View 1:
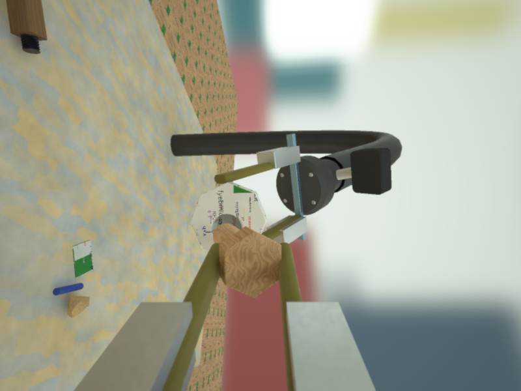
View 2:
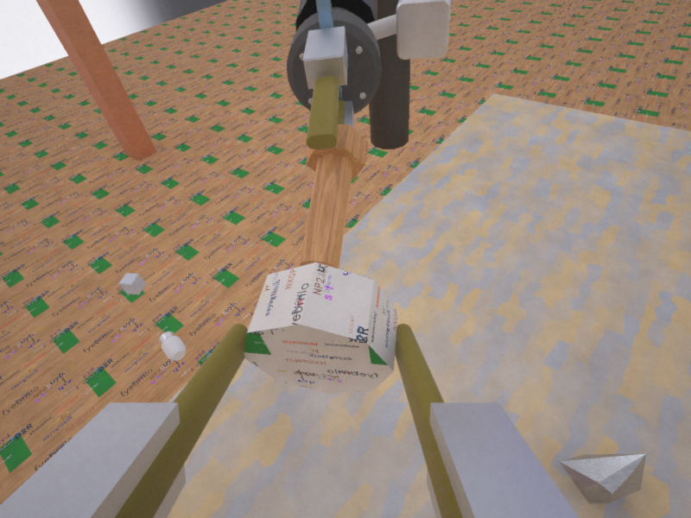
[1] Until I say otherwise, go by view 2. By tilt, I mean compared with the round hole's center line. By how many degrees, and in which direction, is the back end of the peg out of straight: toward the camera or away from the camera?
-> 18.5°, toward the camera

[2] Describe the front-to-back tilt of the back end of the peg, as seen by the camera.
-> Leaning toward the camera

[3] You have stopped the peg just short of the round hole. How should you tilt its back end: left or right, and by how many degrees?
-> Right, 4.6°

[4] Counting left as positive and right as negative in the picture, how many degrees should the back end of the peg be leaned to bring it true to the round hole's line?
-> -4.6°

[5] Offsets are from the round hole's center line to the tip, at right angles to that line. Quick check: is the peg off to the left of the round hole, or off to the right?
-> It's off to the left.

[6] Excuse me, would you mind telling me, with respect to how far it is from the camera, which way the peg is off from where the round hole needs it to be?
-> Too near the camera

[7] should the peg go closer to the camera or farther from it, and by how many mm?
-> farther from the camera, 2 mm

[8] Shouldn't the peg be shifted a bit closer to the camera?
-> No
